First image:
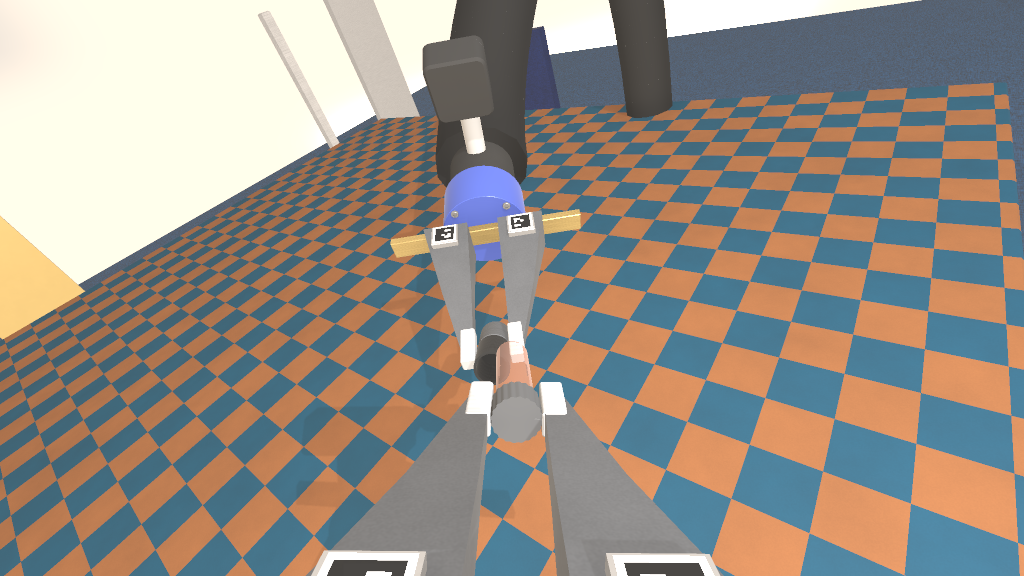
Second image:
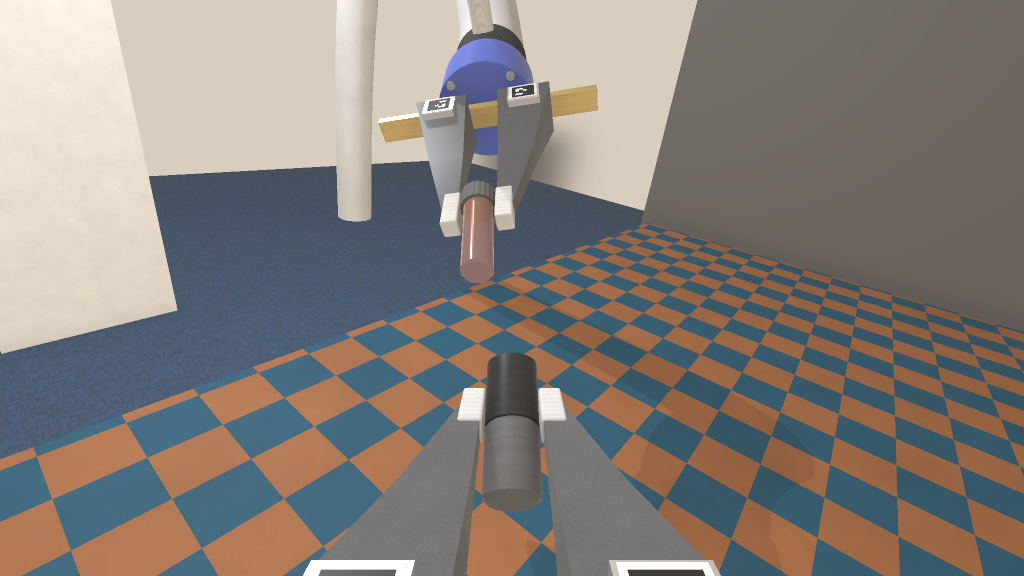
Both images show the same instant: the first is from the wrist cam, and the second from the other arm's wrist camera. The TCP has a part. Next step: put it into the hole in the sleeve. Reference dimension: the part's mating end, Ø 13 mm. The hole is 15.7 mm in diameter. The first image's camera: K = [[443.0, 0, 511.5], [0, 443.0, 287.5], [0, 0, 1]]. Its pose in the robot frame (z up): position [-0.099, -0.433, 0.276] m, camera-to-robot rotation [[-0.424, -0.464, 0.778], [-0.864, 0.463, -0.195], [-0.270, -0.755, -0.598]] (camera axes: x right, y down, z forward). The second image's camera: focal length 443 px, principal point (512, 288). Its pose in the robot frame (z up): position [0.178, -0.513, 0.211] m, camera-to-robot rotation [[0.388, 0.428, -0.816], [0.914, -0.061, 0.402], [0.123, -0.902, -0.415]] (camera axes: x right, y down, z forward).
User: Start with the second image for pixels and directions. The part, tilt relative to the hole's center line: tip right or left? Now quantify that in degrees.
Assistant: 2° right
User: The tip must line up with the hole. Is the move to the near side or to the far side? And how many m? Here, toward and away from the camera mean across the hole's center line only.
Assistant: 0.0177 m to the far side
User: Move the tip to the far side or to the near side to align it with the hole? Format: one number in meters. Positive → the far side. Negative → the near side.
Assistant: 0.0177
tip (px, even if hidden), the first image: (511, 354)
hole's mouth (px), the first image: (491, 368)
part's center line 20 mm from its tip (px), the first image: (513, 376)
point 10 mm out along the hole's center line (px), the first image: (490, 377)
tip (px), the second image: (477, 272)
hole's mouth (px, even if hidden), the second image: (511, 366)
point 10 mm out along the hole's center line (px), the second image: (511, 343)
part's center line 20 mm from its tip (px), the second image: (477, 238)
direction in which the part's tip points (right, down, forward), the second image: [0.04, 0.73, -0.68]
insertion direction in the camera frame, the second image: [0.00, 0.74, -0.67]
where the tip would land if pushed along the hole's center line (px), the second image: (472, 337)
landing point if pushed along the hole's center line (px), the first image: (512, 329)
